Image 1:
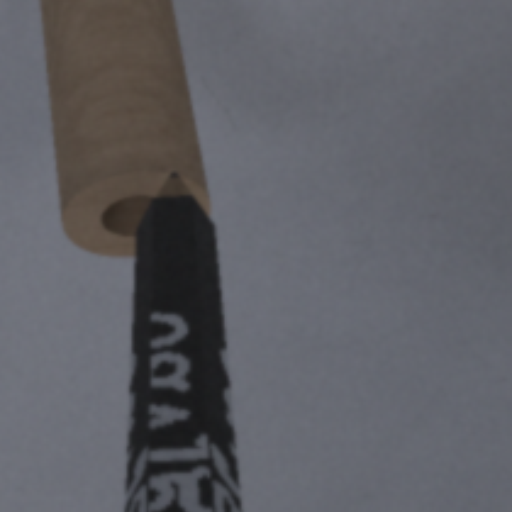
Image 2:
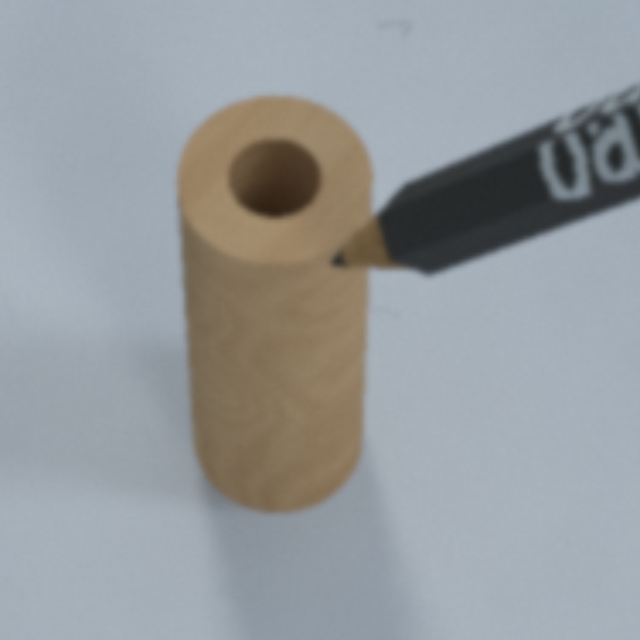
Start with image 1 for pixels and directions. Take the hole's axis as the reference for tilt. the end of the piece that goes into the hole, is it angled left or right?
right

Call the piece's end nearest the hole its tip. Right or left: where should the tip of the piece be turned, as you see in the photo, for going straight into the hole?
left

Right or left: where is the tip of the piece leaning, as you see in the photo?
right

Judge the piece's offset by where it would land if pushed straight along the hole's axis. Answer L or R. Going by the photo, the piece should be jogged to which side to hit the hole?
L

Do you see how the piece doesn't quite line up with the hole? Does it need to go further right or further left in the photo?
It needs to go further left.

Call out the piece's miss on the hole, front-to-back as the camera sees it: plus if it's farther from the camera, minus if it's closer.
-11.5 mm

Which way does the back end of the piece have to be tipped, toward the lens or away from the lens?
Away from the lens

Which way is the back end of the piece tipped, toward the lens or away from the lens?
Toward the lens
